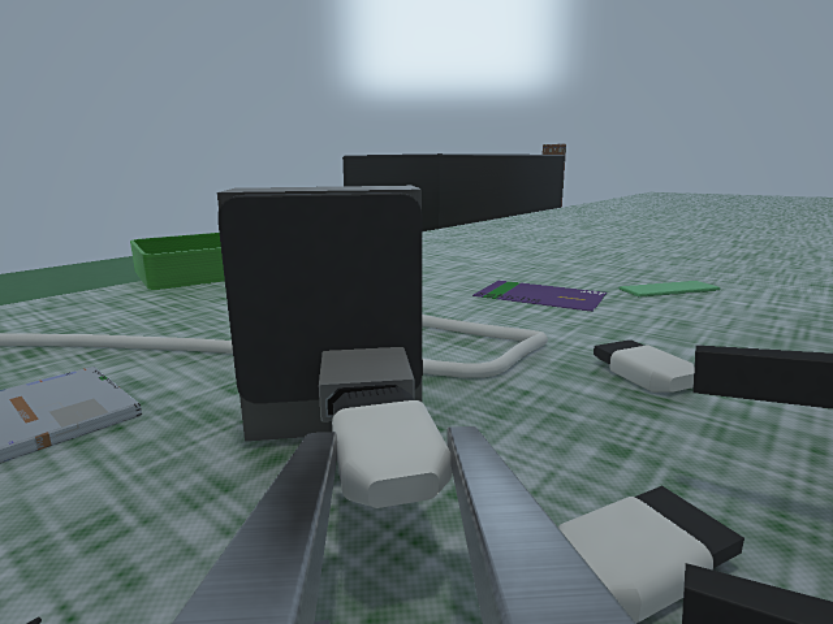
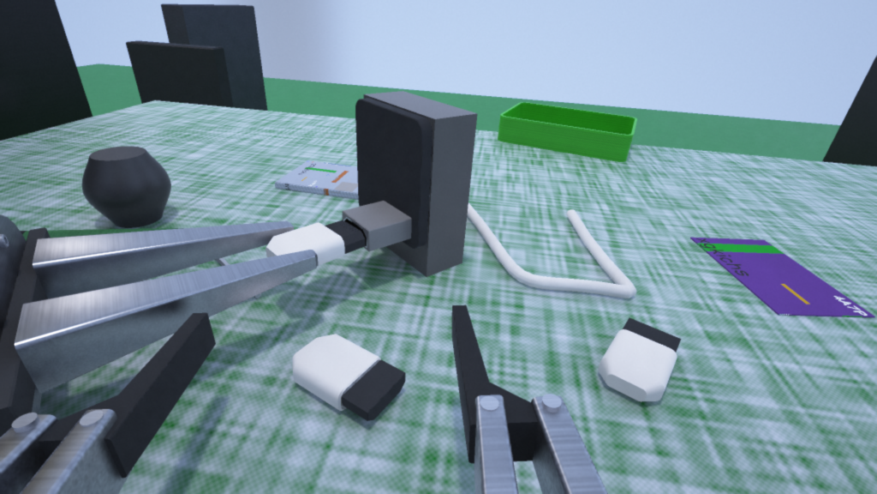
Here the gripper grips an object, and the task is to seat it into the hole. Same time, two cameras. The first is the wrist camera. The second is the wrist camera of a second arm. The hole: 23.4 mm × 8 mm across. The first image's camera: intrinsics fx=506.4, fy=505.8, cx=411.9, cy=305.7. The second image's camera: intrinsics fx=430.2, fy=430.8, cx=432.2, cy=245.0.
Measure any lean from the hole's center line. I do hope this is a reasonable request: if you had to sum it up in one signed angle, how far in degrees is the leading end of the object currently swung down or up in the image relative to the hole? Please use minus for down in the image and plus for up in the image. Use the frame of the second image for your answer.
+3°

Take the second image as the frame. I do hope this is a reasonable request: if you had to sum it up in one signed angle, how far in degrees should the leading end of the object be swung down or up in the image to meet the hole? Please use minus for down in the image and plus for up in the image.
-3°

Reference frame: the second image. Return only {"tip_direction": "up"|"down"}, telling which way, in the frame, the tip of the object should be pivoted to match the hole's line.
{"tip_direction": "down"}

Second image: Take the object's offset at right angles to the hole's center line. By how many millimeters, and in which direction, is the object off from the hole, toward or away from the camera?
1.6 mm toward the camera

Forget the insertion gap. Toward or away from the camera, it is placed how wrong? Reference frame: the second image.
Too much toward the camera

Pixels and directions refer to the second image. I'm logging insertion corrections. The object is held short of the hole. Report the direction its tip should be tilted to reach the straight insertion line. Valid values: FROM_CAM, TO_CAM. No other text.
TO_CAM

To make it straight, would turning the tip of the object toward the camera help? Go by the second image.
Yes
